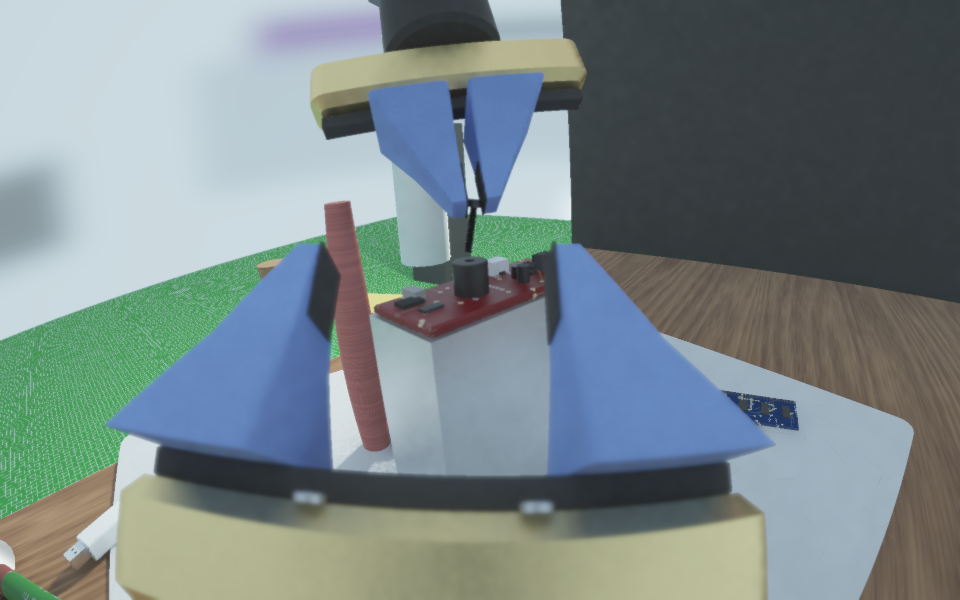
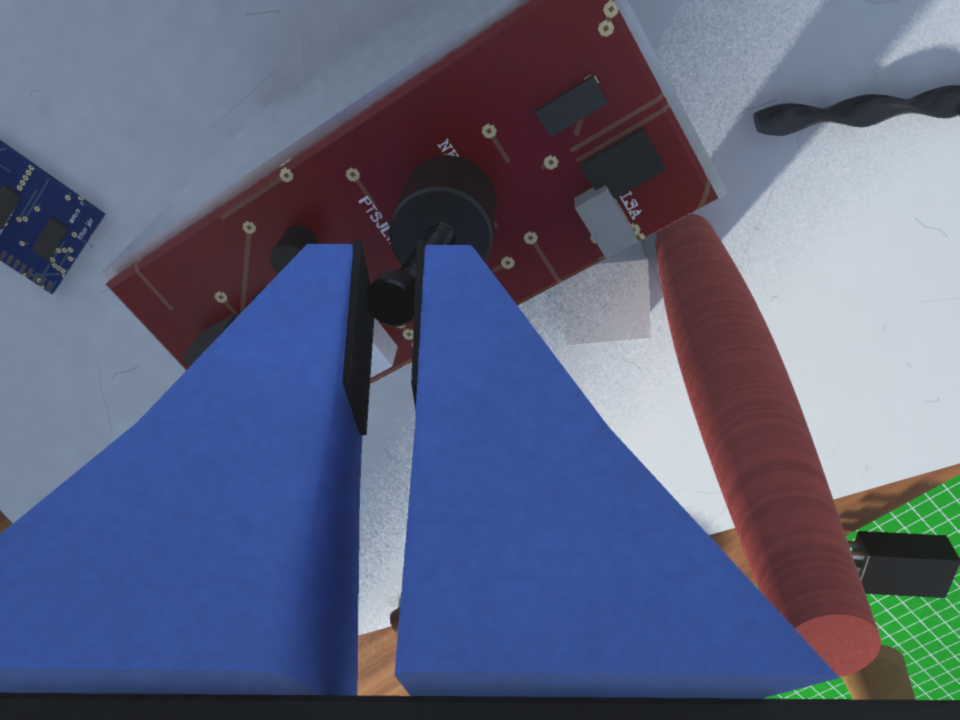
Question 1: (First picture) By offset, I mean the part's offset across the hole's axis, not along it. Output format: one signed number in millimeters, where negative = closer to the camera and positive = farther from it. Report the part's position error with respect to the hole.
-2.5

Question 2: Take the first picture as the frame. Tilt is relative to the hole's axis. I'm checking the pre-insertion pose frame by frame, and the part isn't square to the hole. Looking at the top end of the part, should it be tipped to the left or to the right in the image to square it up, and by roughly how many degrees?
To the left, about 11°
